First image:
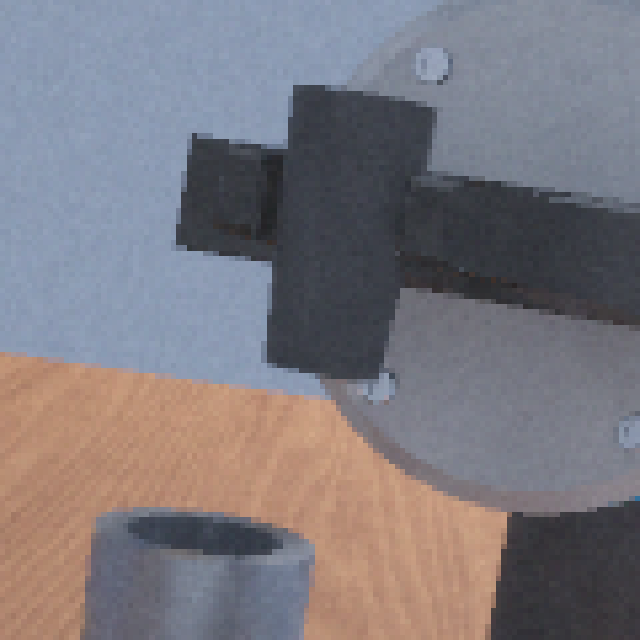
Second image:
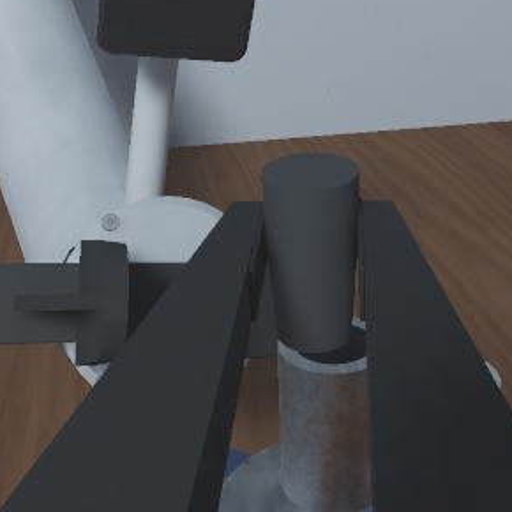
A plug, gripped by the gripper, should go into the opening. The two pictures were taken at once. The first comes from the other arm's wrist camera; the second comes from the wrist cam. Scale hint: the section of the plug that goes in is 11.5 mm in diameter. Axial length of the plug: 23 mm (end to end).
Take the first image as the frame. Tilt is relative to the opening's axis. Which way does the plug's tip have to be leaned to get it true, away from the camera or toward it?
Away
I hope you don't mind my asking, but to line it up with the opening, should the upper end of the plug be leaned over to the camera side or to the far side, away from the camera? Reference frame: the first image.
Camera side
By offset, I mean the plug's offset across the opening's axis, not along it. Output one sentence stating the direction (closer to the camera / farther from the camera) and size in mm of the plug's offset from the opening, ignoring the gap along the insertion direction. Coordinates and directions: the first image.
The plug is 16 mm farther from the camera.
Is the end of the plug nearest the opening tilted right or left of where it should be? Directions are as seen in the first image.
left
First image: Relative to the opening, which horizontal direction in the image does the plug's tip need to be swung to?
Right
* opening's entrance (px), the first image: (205, 534)
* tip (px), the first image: (321, 371)
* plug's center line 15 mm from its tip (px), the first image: (350, 193)
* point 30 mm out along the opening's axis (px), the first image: (254, 142)
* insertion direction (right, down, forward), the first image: [-0.14, 0.96, 0.24]
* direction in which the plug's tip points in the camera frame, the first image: [-0.16, 0.97, 0.18]
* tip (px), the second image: (314, 331)
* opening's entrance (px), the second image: (334, 342)
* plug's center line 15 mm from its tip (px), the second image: (311, 227)
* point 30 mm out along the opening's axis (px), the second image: (332, 157)
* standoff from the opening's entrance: 12 mm
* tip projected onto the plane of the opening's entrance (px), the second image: (315, 410)
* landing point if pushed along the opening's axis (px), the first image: (302, 505)
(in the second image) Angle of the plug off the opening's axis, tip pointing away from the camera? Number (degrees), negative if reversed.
4
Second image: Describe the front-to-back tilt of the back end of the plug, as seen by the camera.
Leaning toward the camera
